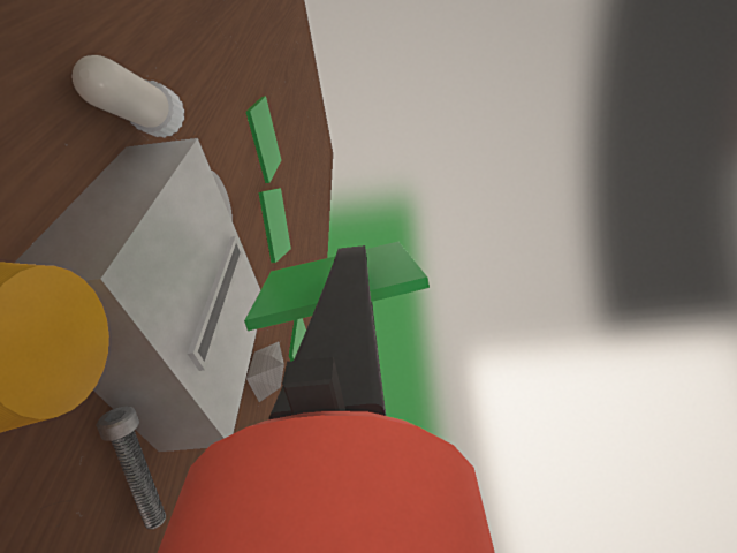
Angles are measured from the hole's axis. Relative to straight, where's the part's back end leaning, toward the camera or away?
It's leaning away from the camera.
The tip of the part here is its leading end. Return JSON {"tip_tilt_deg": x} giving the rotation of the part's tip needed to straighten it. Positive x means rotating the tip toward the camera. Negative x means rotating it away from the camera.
{"tip_tilt_deg": -4}
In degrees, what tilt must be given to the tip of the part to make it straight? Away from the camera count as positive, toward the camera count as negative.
+4°
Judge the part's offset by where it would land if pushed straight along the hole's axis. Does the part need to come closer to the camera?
No.
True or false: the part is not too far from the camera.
True
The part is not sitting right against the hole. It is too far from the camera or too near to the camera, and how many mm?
Too near to the camera, by 3 mm.
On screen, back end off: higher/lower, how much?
Higher, 8°
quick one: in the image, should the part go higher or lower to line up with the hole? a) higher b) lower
a
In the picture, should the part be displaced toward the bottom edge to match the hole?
No
